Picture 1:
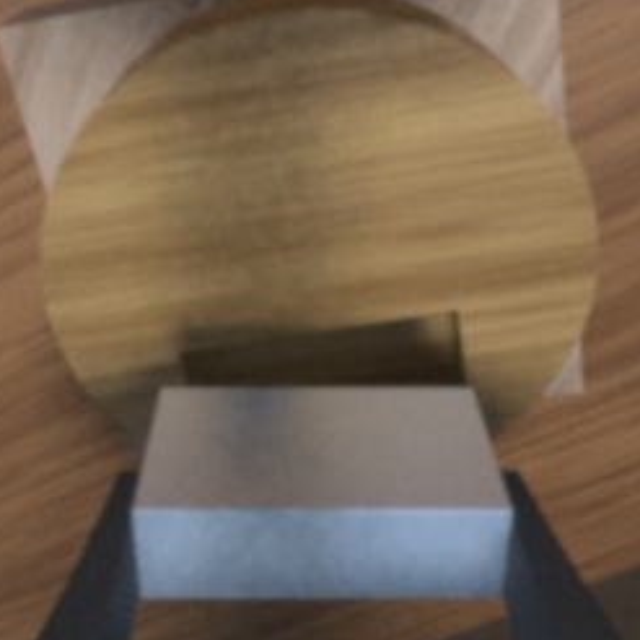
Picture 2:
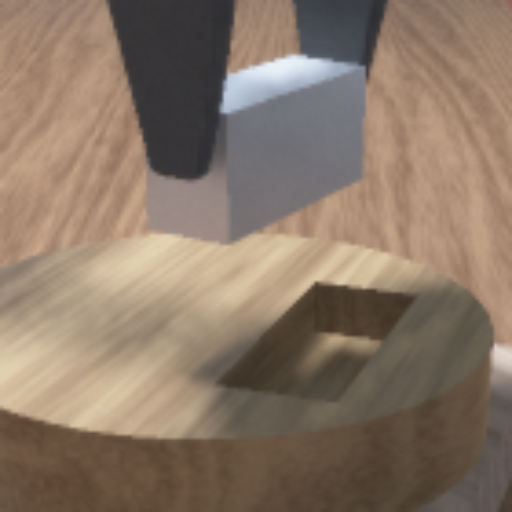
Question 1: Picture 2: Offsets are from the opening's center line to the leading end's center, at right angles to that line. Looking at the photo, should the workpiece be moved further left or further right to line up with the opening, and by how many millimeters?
Further right, 13 mm
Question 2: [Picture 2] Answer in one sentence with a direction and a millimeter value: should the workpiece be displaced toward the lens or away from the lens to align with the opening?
It should be displaced 3 mm toward the lens.
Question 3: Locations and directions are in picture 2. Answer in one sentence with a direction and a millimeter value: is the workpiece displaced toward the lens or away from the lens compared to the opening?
It is displaced 3 mm away from the lens.
